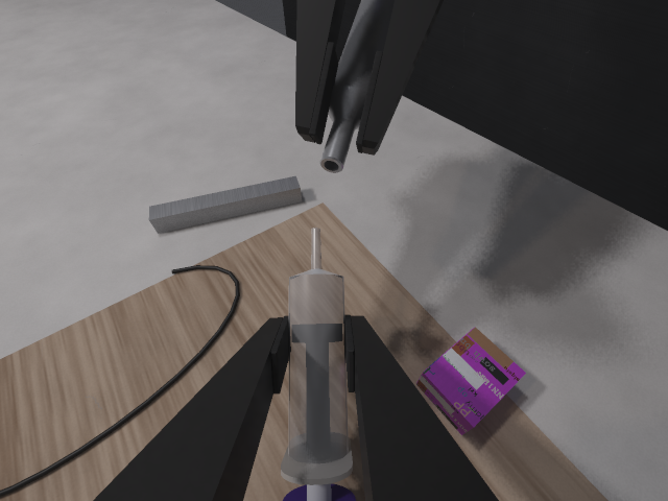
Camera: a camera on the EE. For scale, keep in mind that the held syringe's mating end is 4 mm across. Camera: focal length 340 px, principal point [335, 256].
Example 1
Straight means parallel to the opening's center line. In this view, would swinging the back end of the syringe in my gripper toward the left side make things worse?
No
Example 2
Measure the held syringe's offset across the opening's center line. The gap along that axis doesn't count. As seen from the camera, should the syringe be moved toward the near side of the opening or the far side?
near
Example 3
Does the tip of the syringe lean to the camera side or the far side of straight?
It leans to the camera side, by 11°.
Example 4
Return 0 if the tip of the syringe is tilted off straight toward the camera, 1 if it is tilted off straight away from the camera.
0
